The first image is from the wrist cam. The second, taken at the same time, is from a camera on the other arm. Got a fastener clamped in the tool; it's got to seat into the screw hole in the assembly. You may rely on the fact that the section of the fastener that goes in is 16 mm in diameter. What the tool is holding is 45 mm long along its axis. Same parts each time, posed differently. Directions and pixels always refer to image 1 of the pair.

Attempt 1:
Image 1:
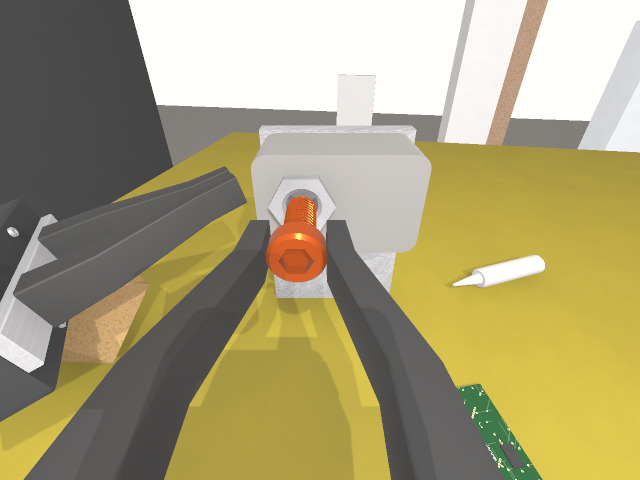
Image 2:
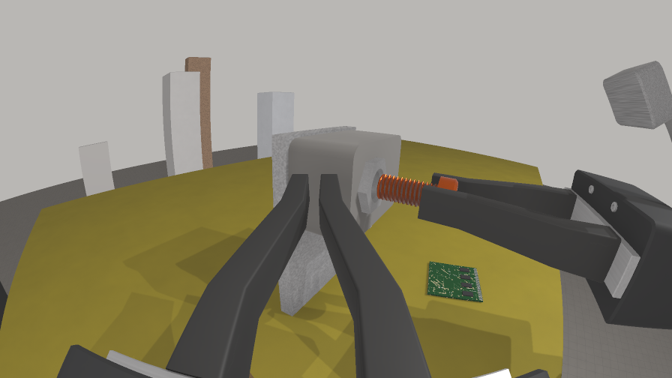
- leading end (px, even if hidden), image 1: [301, 209]
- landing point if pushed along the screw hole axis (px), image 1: [302, 207]
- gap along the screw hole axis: 2.1 mm

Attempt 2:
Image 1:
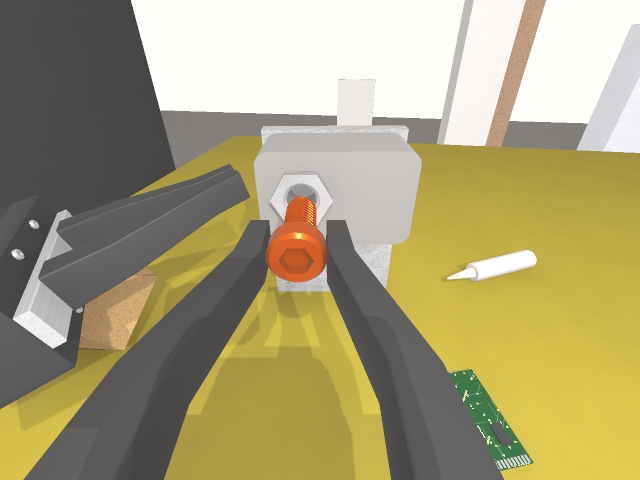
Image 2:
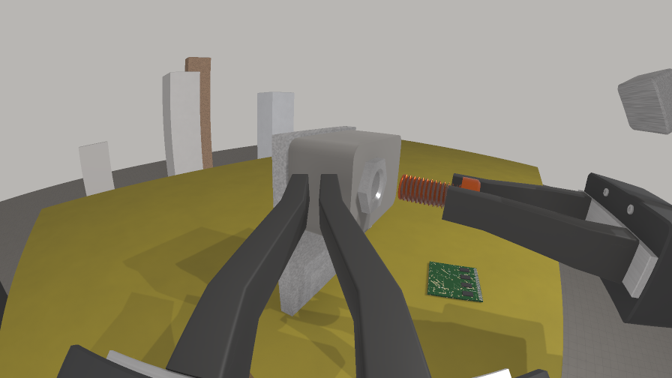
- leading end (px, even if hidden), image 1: [301, 209]
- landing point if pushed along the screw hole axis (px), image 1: [303, 198]
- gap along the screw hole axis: 14.7 mm

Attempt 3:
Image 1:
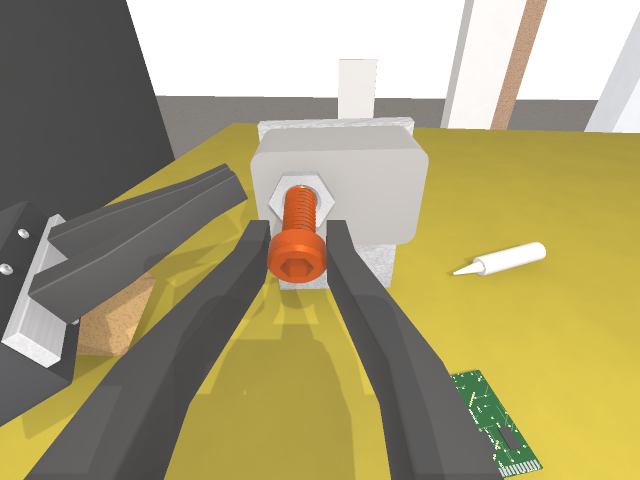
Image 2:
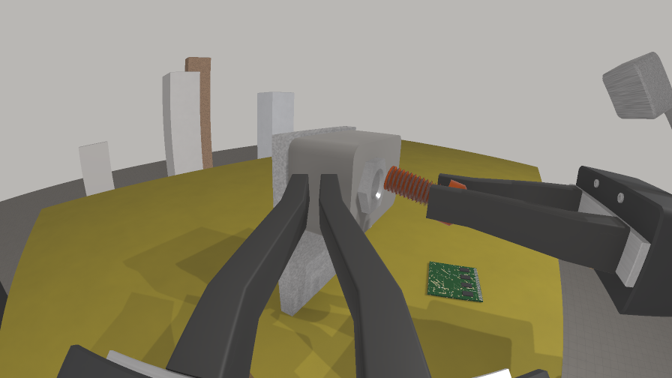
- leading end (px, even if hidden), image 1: [300, 197]
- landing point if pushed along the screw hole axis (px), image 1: [301, 192]
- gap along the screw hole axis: 6.4 mm

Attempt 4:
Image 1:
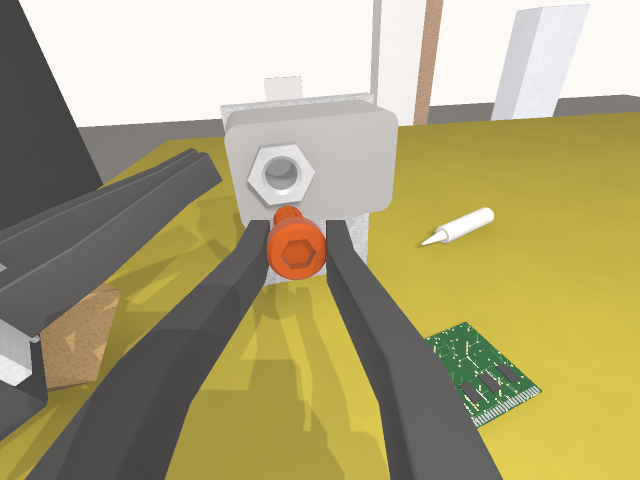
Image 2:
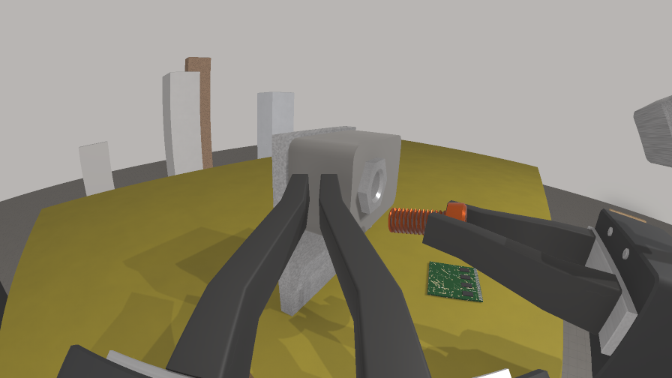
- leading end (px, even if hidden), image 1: [287, 219]
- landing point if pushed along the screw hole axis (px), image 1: [285, 209]
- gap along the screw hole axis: 11.7 mm

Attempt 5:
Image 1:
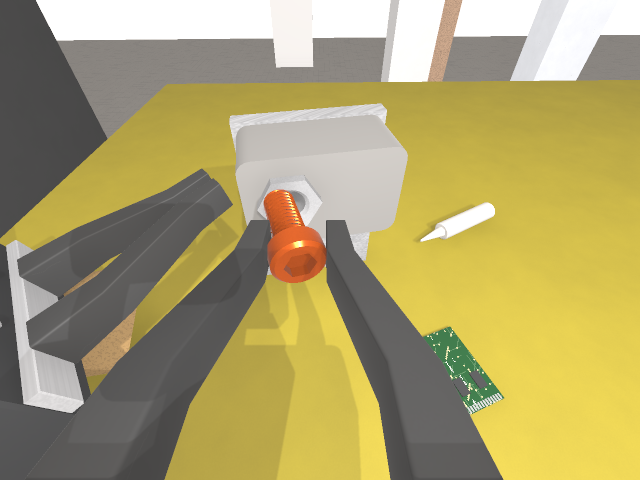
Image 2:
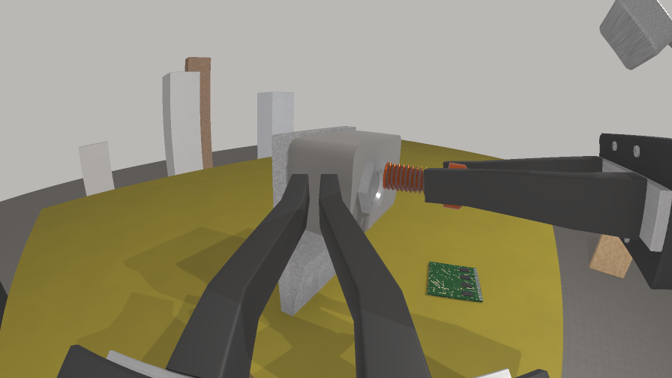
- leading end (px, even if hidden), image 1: [278, 201]
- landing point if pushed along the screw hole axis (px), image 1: [277, 194]
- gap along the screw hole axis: 6.4 mm

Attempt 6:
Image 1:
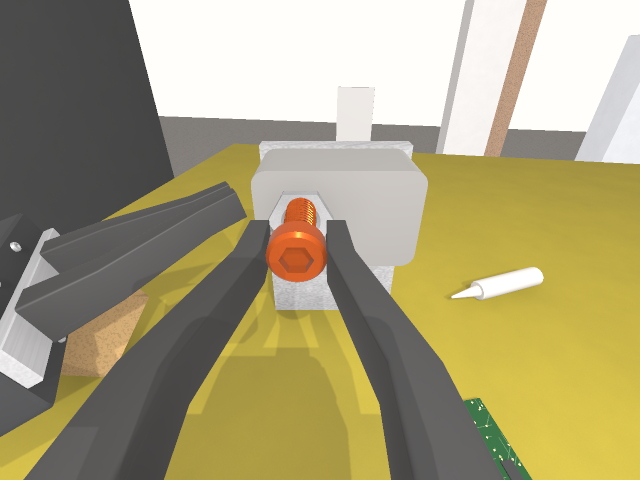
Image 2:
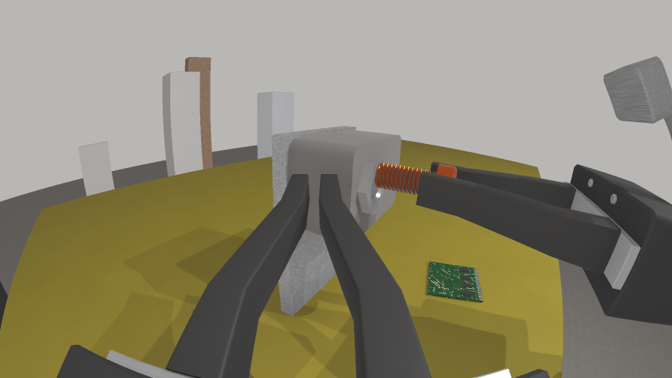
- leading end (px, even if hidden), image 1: [301, 210]
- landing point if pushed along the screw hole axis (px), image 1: [301, 210]
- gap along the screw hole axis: 0.2 mm
